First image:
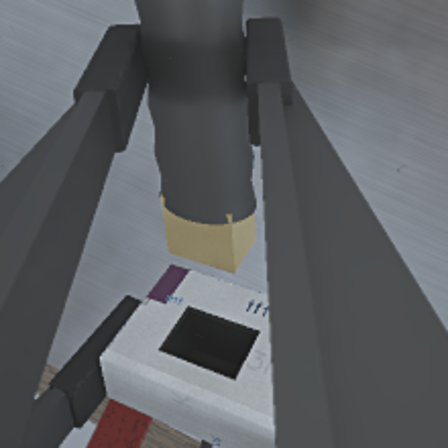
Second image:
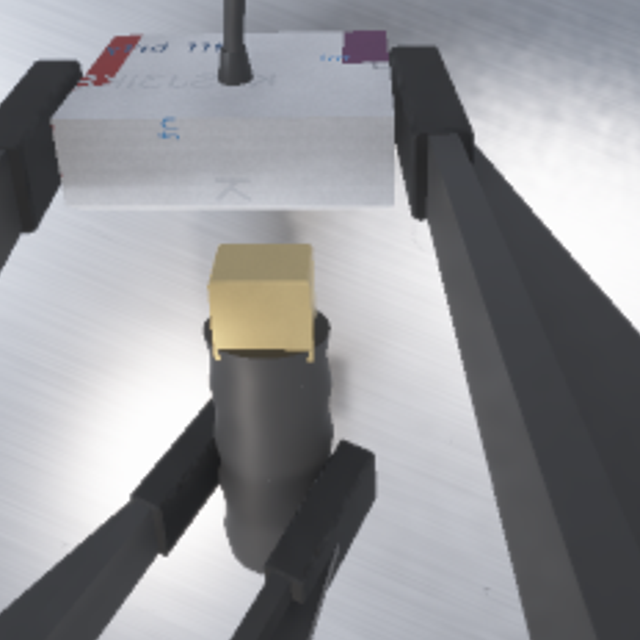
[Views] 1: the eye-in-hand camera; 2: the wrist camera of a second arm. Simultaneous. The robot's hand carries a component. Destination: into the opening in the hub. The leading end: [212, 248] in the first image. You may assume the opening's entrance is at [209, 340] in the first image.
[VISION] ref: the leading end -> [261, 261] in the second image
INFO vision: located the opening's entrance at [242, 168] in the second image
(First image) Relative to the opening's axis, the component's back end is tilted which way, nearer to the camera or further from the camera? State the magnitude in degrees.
0°
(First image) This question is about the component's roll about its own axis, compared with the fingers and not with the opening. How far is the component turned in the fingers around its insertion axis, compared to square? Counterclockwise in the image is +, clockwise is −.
-25°
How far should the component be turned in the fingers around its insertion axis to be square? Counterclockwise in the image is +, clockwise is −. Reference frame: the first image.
25°
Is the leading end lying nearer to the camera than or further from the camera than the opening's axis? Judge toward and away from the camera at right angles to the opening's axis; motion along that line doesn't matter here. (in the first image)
Further
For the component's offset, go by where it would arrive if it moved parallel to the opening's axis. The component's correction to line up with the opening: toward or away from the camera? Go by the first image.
Toward
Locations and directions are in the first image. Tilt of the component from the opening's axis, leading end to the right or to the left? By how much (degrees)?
0°
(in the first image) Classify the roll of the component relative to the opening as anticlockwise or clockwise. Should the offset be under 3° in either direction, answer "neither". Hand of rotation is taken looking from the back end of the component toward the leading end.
neither
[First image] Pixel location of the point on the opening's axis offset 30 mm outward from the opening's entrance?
[201, 262]
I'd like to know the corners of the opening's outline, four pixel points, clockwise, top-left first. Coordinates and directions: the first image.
[189, 309], [256, 332], [233, 376], [162, 348]
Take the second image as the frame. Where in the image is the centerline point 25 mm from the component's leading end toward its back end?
[268, 353]
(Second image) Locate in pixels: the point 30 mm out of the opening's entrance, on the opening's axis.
[252, 296]
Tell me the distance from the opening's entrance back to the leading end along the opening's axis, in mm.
27.6
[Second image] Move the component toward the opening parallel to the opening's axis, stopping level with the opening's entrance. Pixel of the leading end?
[253, 148]
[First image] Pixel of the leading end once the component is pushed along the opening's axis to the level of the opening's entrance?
[219, 318]
